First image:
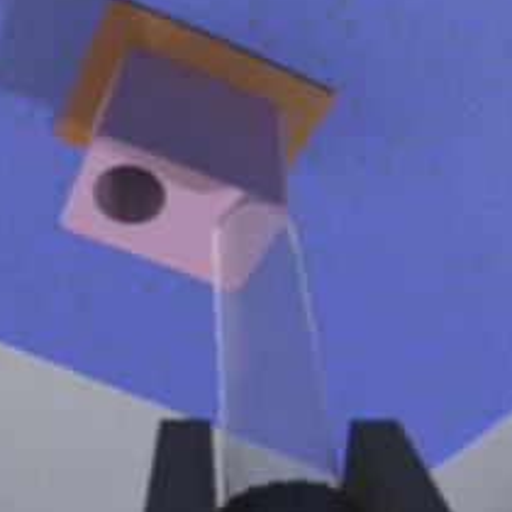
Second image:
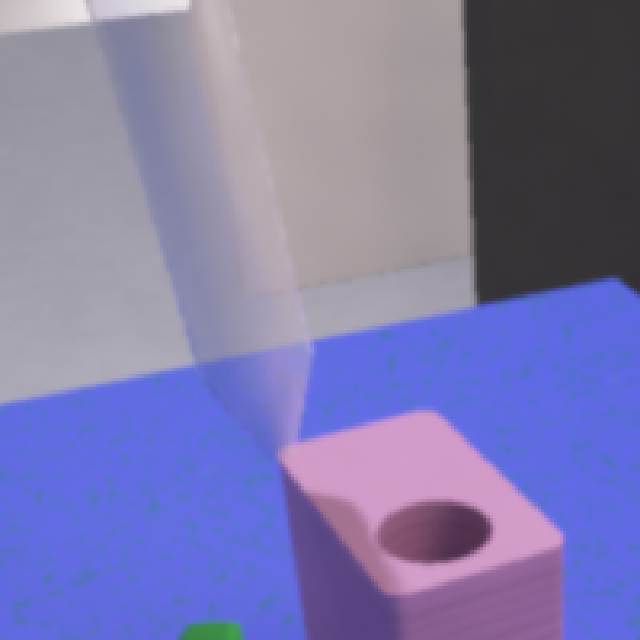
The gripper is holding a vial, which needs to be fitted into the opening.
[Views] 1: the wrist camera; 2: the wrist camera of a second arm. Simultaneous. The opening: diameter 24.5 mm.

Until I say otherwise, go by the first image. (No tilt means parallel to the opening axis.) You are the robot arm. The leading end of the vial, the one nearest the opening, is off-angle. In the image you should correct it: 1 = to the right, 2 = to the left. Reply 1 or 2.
1
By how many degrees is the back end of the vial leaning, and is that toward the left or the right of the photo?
4°, toward the right.
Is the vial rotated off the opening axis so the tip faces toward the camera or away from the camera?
Away
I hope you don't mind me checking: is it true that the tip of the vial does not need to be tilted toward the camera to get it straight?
No
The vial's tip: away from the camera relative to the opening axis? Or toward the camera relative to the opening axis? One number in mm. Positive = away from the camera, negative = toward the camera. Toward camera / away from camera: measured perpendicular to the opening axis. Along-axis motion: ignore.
-9.8
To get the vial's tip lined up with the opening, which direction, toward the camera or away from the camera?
Away
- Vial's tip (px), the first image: [249, 200]
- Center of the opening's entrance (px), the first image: [129, 195]
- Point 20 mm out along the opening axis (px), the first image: [120, 231]
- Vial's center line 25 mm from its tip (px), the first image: [254, 244]
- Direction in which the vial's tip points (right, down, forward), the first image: [0.00, -0.75, 0.67]
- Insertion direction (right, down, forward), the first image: [0.07, -0.79, 0.61]
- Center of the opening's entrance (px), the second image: [434, 531]
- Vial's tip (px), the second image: [280, 453]
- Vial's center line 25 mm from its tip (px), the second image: [251, 348]
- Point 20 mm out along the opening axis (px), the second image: [428, 446]
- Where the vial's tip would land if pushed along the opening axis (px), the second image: [285, 486]
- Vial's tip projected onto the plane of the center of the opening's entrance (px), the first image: [249, 185]
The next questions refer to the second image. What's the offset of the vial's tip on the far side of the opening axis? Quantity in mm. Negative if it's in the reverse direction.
+24.8
